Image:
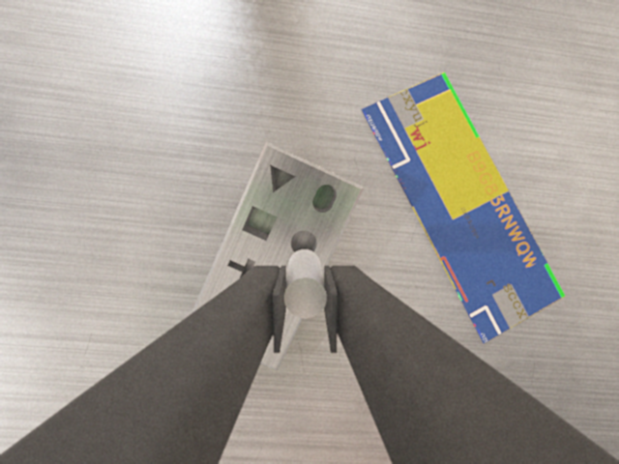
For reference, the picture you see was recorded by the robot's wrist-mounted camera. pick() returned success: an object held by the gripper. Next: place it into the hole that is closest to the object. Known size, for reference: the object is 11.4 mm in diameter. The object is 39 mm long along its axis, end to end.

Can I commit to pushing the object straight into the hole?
Not yet. Move the object 1.1 mm toward the top of the picture. Then slide it straight in.
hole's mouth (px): [303, 243]
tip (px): [304, 265]
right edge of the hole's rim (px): [317, 243]
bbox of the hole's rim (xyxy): [290, 230, 317, 256]
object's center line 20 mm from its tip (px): [304, 279]
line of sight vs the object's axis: 13 degrees
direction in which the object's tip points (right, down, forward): [-0.01, -0.17, 0.99]
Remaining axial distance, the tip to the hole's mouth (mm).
Hard to tell from nearly end-on: probably 30 to 51 mm. A look from the side would help.
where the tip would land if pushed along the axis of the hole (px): [304, 246]
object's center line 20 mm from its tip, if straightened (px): [304, 279]
